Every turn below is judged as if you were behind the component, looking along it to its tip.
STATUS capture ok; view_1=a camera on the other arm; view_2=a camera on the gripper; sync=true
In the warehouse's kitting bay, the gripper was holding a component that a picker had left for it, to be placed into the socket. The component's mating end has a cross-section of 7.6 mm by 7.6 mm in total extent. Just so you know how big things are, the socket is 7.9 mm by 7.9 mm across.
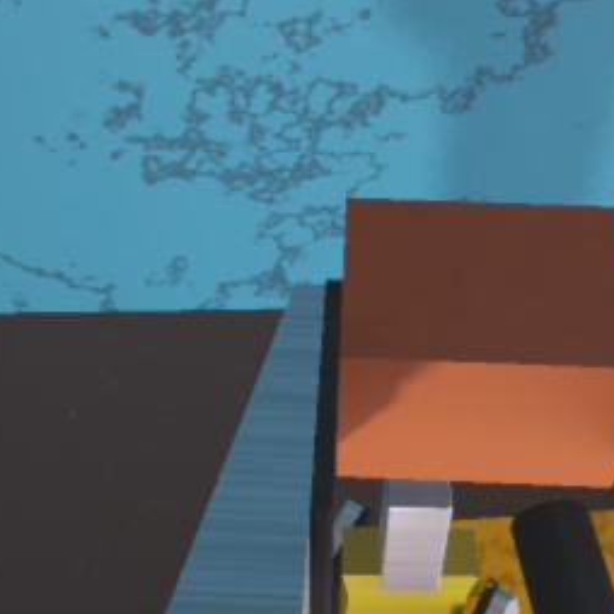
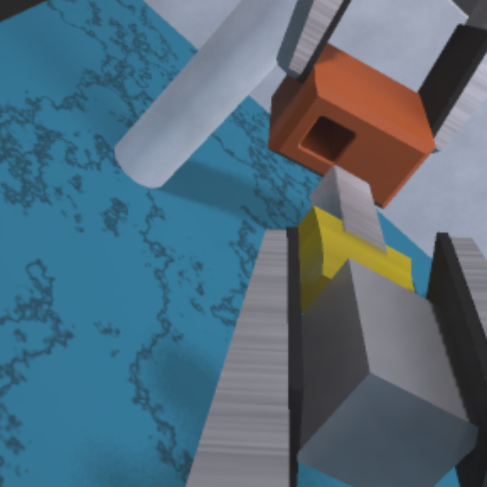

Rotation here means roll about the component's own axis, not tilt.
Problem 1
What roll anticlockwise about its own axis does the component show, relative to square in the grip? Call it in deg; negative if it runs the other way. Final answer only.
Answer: -30

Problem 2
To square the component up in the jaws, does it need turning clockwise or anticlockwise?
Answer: Anticlockwise
